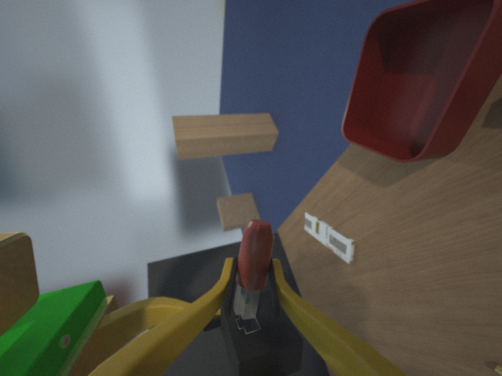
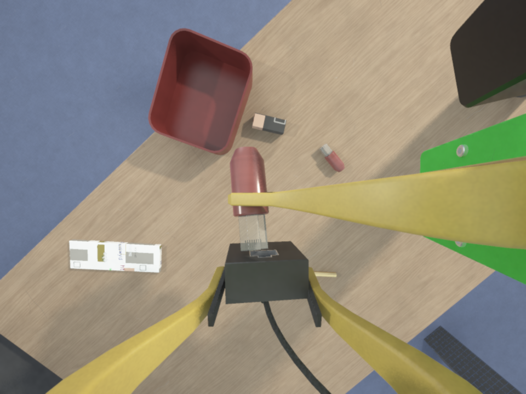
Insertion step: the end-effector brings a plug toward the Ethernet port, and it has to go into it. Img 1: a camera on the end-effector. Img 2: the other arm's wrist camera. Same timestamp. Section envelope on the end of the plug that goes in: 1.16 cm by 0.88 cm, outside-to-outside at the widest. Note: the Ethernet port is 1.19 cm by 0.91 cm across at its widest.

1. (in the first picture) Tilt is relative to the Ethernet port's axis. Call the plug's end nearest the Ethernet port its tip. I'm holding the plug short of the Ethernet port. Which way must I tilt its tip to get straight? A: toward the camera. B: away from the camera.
B

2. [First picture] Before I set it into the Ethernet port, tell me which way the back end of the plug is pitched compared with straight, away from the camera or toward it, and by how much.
Away from the camera by 7°

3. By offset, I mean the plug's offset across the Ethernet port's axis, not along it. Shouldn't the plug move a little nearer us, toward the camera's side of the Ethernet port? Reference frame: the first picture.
Yes

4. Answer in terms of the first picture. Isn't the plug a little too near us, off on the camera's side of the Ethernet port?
No

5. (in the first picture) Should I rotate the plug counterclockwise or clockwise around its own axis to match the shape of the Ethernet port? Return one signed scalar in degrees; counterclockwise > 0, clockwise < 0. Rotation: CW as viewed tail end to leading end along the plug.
-1

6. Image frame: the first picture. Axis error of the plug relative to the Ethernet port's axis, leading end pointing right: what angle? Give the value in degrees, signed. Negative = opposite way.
-9

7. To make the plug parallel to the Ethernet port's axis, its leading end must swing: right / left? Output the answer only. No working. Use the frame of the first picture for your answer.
right
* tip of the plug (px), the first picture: [244, 310]
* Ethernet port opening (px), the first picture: [249, 320]
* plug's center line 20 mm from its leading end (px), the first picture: [251, 272]
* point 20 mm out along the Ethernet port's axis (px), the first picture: [249, 283]
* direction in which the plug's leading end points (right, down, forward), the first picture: [-0.17, 0.98, 0.04]
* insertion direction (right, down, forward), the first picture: [-0.02, 0.99, 0.17]
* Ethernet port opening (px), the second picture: [263, 253]
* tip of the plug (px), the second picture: [254, 249]
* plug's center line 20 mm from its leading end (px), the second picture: [250, 204]
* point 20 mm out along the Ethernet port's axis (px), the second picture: [263, 208]
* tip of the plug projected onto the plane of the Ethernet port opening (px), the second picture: [254, 253]
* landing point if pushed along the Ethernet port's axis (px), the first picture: [244, 314]

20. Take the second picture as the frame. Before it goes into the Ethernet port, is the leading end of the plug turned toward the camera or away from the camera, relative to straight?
toward

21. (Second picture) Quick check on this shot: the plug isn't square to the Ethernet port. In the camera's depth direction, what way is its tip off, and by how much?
Toward the camera, 11°
